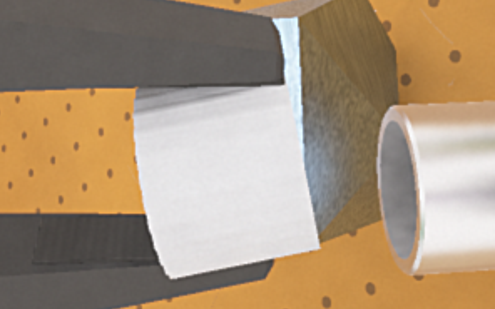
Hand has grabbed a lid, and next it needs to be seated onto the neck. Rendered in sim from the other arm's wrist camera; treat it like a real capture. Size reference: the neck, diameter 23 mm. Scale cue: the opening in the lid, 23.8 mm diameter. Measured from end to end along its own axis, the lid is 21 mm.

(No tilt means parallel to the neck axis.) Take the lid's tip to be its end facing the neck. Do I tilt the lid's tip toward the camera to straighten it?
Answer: No.
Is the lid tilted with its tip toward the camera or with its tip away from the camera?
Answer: It's tilted 8° with its tip toward the camera.
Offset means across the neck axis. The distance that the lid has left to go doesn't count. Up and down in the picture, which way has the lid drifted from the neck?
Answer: Up
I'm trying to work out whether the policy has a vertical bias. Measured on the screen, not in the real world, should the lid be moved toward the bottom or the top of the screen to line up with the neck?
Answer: Bottom
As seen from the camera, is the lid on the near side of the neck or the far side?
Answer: far
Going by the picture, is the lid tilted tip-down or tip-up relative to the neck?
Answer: tip-up
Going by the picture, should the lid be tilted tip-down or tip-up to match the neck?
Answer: tip-down
